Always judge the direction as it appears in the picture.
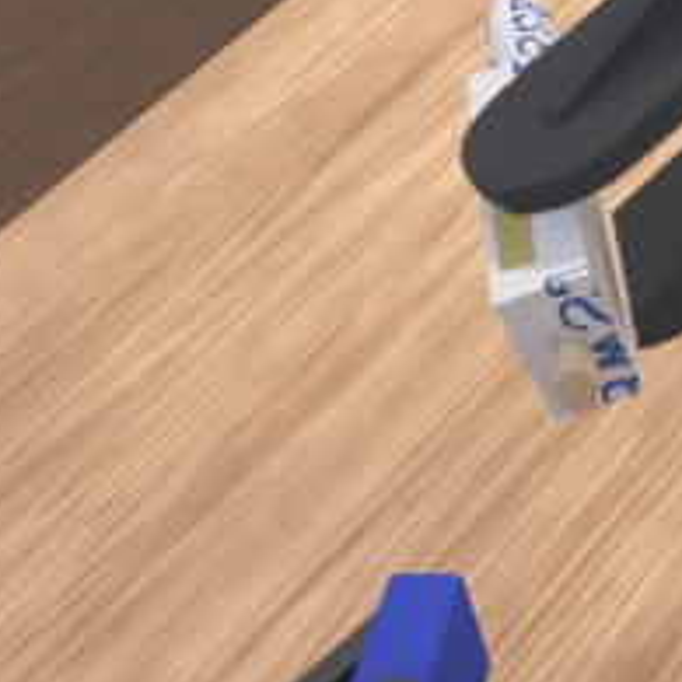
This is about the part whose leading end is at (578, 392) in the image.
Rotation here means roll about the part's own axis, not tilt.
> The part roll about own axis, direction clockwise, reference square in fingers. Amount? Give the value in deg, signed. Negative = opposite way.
7
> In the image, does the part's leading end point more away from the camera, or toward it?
Toward
